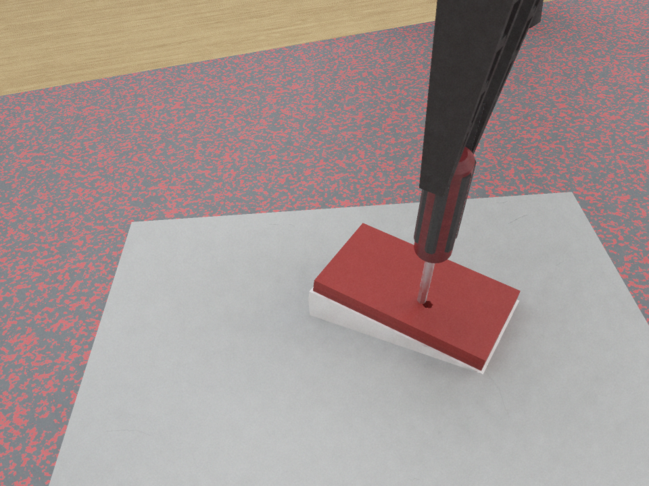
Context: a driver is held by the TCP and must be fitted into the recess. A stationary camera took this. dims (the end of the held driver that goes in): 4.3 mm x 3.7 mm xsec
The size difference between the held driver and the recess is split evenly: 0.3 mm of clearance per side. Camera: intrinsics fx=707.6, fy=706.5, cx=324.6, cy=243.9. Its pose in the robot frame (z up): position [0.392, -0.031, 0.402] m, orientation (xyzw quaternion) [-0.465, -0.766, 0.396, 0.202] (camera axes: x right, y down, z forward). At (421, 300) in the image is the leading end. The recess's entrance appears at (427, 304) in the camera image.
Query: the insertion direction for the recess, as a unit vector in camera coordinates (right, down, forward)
[-0.10, 0.74, 0.67]
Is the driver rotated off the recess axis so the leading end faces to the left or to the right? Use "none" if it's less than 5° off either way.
none
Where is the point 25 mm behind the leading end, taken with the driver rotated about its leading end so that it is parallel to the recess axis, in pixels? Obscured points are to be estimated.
(432, 261)
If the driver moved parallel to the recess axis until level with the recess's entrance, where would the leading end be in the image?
(421, 301)
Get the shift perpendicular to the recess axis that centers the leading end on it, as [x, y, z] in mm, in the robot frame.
[0.0, 3.0, -0.5]
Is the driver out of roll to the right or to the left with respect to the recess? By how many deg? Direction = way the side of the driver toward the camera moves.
Hard to tell from this view: somewhere between 22° left and 14° right. I'd look again from closer, or from another side.
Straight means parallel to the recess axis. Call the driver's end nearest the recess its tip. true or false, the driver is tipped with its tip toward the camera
false
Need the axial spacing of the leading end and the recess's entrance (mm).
0.5
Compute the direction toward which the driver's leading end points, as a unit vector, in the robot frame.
[-0.21, -0.19, -0.96]
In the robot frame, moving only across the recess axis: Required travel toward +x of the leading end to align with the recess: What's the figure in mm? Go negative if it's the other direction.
0.0
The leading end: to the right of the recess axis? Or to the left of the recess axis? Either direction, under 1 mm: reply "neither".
left
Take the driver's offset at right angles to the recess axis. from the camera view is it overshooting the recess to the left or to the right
to the left
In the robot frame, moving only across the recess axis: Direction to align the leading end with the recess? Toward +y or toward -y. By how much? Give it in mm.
3.0 mm +y
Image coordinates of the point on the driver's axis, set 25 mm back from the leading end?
(428, 269)
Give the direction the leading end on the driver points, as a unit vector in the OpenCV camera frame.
[-0.01, 0.60, 0.80]
